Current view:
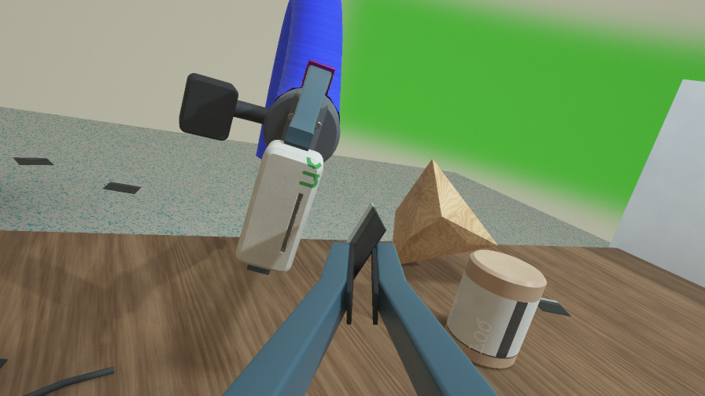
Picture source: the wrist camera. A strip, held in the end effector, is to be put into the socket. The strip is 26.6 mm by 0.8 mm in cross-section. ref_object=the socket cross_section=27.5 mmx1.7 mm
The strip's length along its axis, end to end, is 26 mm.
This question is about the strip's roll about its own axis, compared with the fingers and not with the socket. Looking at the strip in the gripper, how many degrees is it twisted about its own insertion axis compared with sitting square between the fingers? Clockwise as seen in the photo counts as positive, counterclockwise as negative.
31°

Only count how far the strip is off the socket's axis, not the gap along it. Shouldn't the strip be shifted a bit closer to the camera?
No

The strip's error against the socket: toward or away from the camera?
Toward

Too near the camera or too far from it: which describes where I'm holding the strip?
Too near the camera.

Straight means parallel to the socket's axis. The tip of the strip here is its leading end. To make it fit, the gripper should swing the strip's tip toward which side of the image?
Right

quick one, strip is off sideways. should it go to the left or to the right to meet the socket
to the left

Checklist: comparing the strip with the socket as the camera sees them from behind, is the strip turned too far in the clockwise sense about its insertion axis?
Yes
